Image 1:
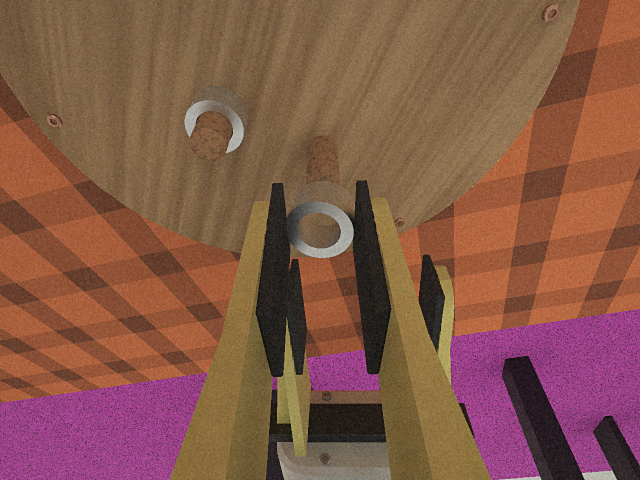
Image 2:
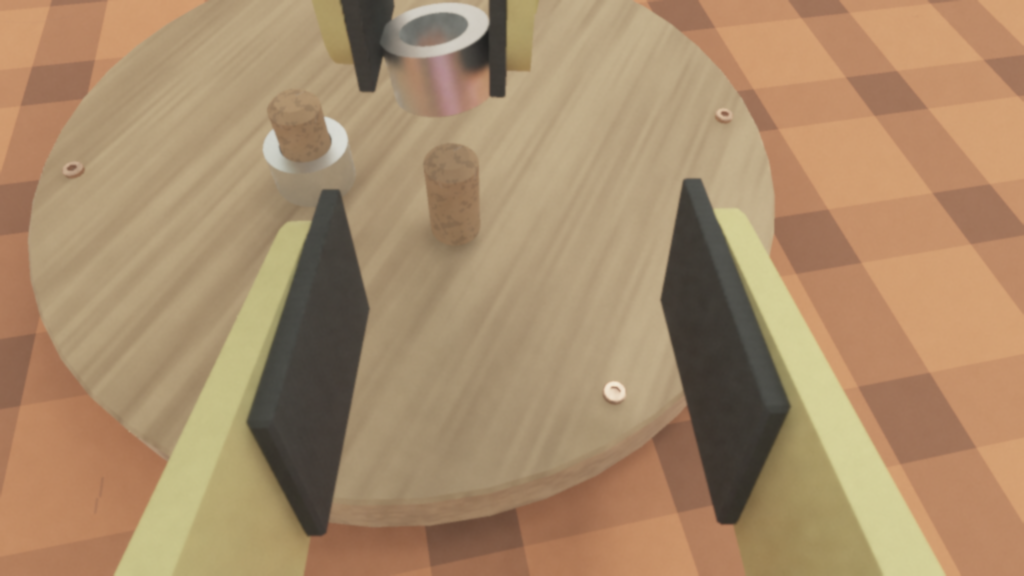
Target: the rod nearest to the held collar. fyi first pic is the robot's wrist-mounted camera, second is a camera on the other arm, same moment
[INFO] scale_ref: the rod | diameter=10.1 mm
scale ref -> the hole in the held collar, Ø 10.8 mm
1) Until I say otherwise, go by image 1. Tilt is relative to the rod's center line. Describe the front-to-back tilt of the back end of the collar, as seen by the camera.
Leaning toward the camera

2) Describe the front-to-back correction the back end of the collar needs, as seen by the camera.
Leaning away from the camera

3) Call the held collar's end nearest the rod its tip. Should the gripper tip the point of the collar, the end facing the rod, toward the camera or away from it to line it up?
Toward the camera

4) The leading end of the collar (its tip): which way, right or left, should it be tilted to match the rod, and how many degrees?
Left, 8°

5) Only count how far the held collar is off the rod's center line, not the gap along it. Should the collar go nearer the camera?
No

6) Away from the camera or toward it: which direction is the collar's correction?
Away from the camera.
